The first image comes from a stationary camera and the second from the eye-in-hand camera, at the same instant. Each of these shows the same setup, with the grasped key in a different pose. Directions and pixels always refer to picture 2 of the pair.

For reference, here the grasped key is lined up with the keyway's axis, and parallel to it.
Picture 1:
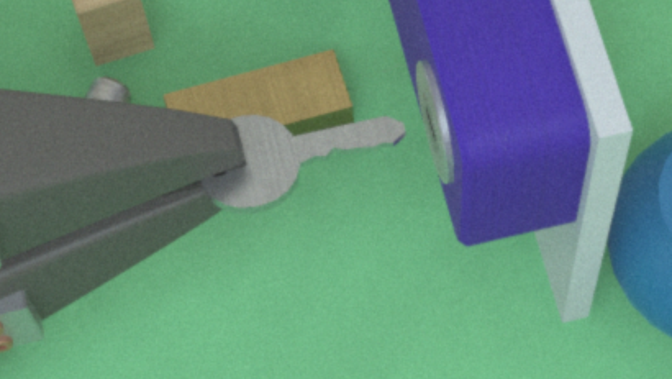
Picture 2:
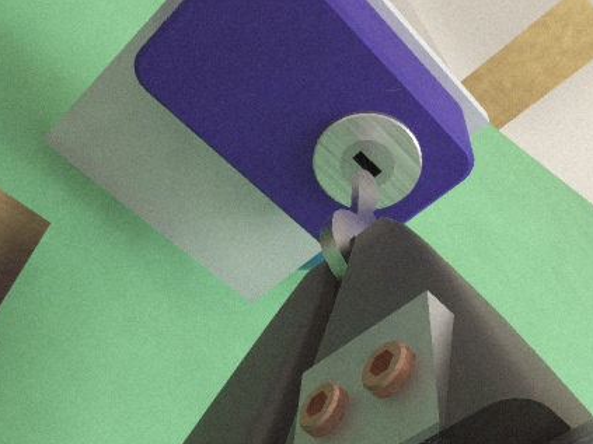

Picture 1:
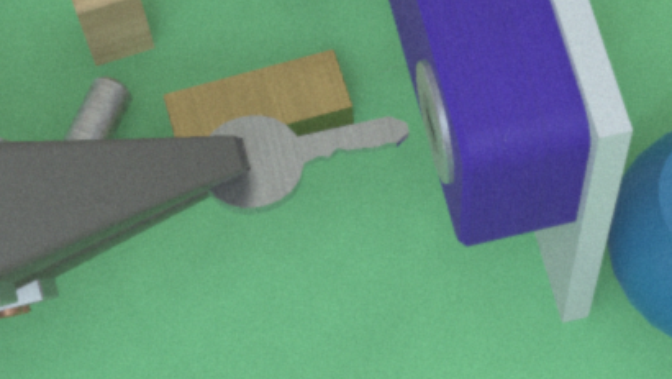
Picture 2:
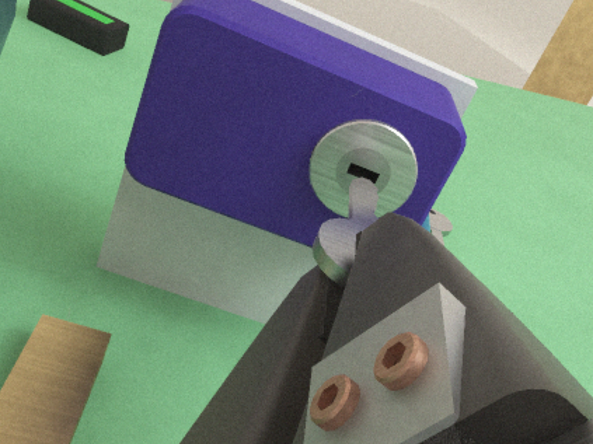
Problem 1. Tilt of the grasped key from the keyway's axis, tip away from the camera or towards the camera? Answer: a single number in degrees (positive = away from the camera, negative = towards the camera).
0
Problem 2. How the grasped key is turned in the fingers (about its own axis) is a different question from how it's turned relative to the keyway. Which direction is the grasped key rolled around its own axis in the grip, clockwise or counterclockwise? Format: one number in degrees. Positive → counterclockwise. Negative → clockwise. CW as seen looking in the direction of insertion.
24
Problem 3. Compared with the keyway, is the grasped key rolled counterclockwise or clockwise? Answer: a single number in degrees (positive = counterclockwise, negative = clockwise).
0
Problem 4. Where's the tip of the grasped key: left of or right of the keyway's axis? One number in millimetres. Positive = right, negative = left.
0.2
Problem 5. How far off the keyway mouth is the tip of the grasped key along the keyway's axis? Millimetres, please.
4.7 mm
